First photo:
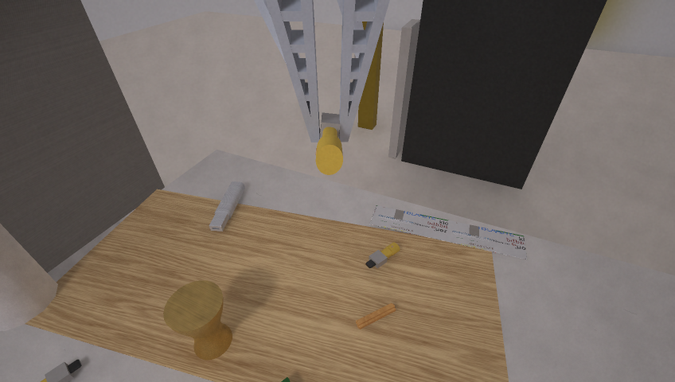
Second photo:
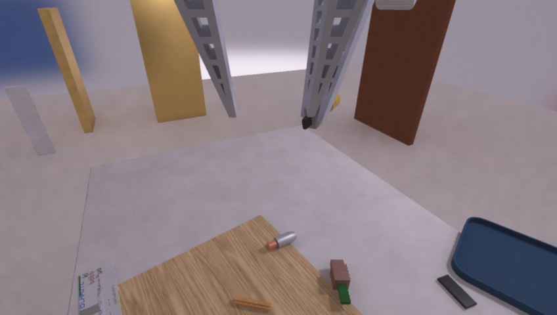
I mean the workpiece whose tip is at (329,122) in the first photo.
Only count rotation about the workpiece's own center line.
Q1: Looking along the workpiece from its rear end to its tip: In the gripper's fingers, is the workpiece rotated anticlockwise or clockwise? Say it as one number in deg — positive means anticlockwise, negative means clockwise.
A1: -6
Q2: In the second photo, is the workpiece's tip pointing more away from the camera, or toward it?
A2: Toward
